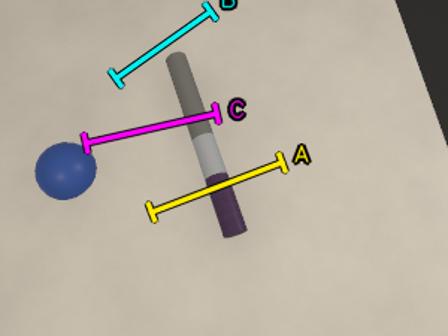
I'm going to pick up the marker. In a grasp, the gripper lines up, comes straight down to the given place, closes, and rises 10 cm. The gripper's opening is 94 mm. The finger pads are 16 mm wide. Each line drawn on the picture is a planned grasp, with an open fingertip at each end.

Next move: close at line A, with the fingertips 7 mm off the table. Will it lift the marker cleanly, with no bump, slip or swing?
Yes.
